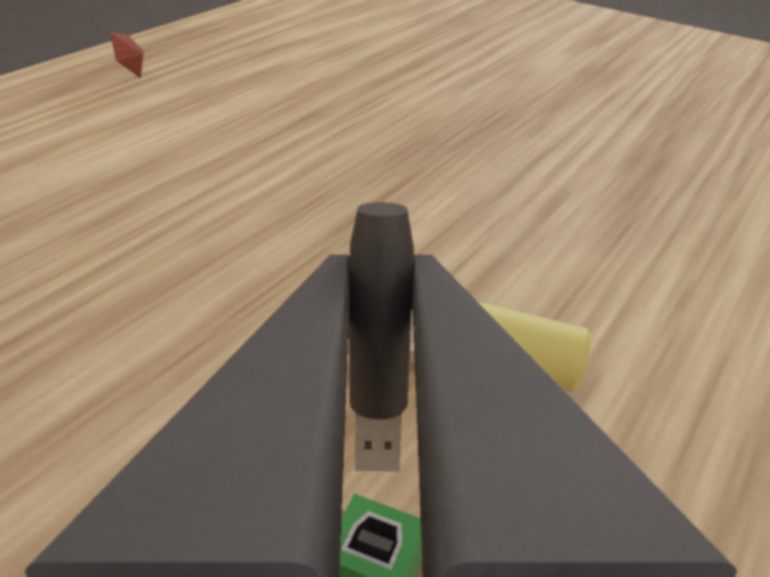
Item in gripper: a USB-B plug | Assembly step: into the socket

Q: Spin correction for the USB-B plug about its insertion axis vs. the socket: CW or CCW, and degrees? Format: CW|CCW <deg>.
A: CW 22
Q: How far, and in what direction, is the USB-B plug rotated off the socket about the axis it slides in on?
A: 22 degrees counterclockwise
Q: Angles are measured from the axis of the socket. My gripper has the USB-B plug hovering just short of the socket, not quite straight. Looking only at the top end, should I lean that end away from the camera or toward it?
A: Toward the camera.
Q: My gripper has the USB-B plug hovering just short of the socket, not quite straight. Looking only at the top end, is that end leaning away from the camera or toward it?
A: Away from the camera.
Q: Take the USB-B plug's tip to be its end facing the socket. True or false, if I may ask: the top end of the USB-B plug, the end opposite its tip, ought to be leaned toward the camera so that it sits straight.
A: True
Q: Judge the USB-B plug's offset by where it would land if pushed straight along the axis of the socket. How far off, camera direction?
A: 8.0 mm too far from the camera.
